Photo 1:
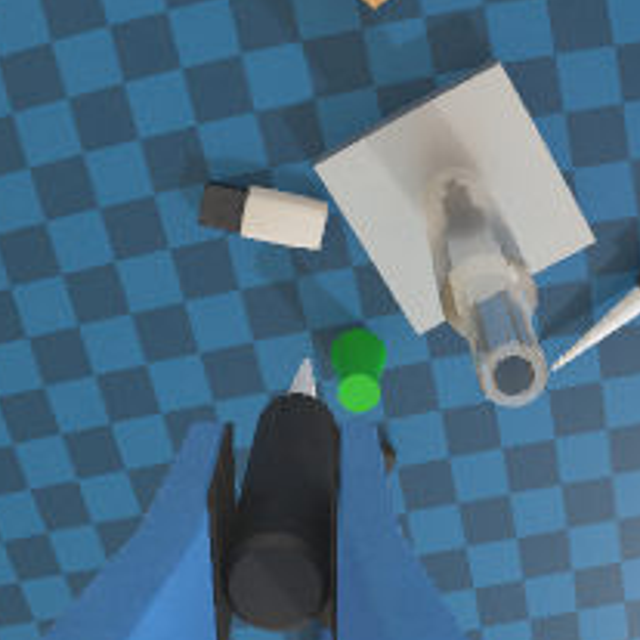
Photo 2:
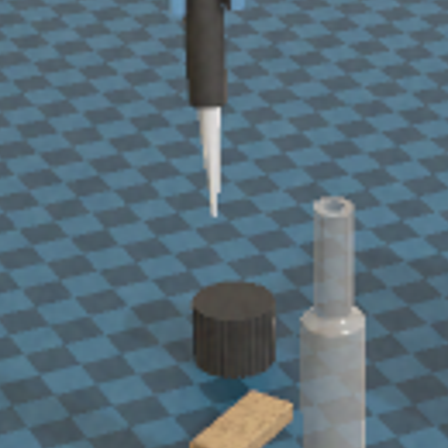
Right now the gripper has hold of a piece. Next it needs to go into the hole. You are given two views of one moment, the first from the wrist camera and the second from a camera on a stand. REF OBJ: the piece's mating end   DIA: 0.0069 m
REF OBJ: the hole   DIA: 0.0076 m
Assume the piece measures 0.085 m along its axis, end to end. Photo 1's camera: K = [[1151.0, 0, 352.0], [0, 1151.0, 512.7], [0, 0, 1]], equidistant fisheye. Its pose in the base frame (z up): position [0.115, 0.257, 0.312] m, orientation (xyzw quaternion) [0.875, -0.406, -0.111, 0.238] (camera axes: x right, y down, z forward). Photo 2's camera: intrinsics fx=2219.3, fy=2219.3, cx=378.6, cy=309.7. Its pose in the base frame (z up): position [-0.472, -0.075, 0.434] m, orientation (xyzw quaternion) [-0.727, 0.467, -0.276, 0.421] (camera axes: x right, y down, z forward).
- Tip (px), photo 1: (306, 362)
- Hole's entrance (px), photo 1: (513, 375)
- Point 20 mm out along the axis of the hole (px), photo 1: (528, 425)
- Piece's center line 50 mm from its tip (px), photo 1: (292, 466)
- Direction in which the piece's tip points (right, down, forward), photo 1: [0.00, -0.40, 0.92]
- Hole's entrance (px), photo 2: (333, 205)
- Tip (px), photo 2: (215, 215)
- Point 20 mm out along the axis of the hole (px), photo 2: (333, 146)
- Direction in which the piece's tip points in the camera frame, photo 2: [0.03, 0.92, 0.39]
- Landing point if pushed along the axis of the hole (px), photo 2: (215, 216)
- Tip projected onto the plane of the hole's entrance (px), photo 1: (306, 362)
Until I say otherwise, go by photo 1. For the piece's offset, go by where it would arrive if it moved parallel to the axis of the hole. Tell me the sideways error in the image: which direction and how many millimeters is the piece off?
Left, 35.6 mm
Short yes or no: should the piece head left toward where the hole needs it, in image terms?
No
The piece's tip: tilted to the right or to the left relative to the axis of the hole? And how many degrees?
Left, 1°
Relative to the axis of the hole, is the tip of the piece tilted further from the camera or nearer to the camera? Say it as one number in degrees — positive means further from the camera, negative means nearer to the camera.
7
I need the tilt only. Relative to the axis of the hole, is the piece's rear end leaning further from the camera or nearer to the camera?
Nearer
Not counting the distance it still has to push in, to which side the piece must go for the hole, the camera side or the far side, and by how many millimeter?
To the far side, 7.0 mm.
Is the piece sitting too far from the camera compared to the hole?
No
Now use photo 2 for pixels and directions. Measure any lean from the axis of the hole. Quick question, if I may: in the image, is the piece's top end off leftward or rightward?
It is off 2° leftward.
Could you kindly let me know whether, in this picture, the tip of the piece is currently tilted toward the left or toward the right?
The tip is tilted toward the right.
